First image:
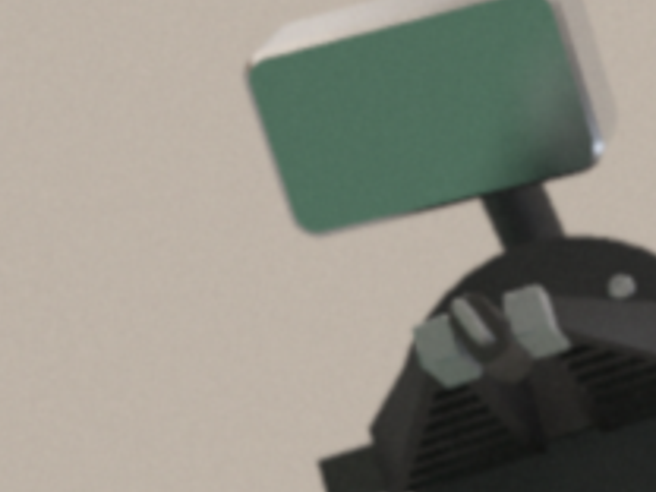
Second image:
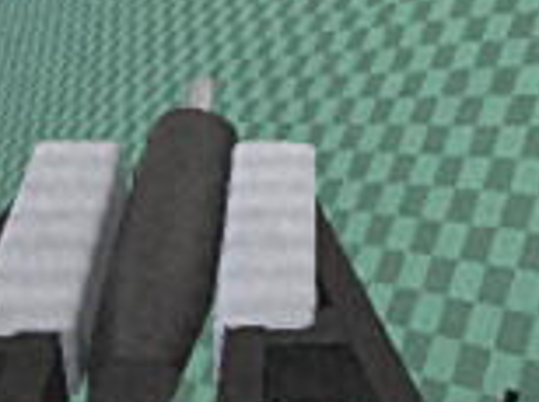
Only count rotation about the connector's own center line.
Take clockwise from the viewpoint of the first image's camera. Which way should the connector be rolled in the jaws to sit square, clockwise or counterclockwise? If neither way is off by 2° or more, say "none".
clockwise
